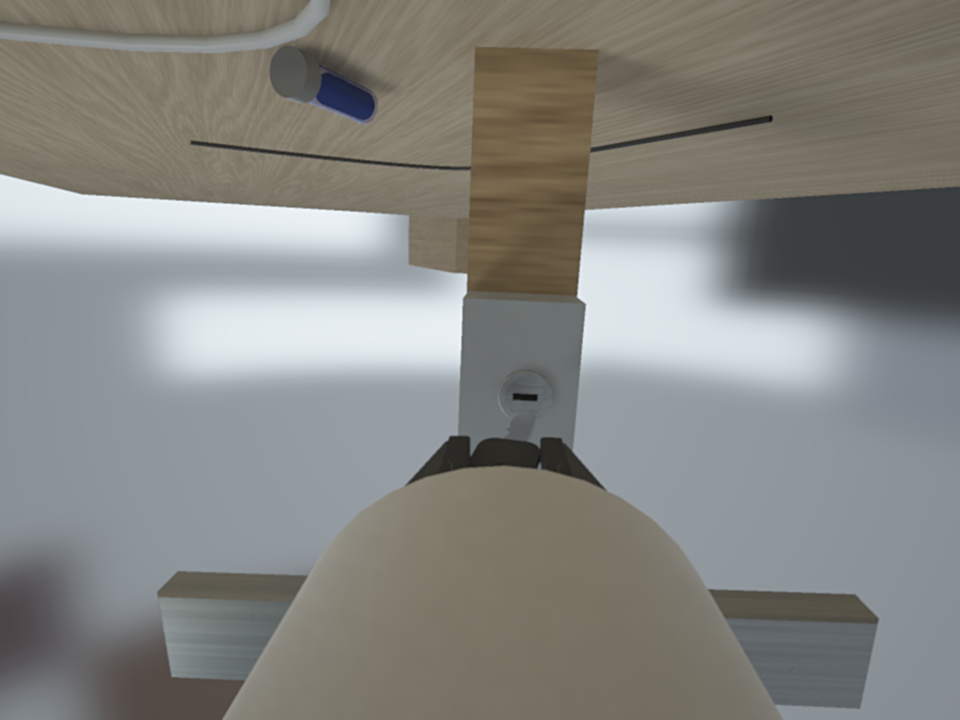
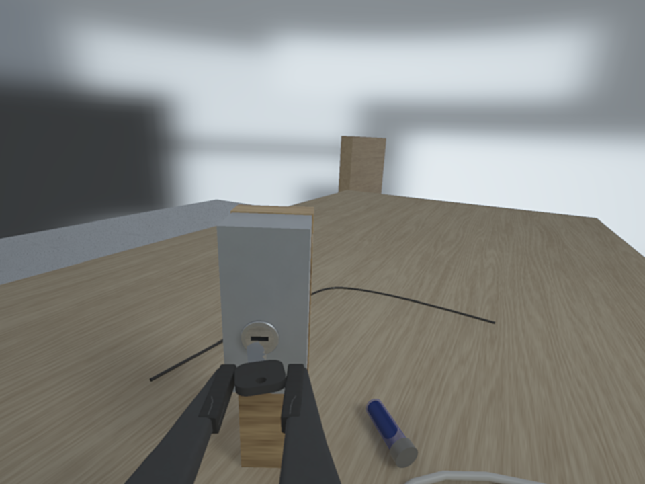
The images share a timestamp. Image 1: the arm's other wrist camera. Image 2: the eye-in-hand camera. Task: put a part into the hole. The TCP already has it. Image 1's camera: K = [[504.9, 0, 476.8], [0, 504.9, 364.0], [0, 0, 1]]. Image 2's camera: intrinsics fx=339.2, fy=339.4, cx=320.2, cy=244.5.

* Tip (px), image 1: (525, 414)
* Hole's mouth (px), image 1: (525, 397)
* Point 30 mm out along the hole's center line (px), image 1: (528, 427)
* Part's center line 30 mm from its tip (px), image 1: (503, 462)
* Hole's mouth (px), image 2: (259, 338)
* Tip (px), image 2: (256, 344)
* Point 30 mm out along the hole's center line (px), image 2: (247, 380)
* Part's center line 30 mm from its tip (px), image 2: (260, 378)
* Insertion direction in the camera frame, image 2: [0.00, -0.30, 0.95]
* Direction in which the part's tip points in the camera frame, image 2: [-0.24, -0.14, 0.96]
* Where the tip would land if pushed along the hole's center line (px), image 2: (259, 333)
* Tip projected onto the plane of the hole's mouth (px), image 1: (524, 405)
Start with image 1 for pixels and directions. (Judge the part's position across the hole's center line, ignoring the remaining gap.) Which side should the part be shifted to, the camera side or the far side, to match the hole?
The camera side, 3.0 mm.
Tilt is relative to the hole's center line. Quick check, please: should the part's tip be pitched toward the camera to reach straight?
No
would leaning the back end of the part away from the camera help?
no
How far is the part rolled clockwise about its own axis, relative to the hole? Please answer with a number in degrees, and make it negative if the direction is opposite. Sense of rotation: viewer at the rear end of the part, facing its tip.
-3
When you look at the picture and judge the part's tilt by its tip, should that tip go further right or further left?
The tip should go further left.
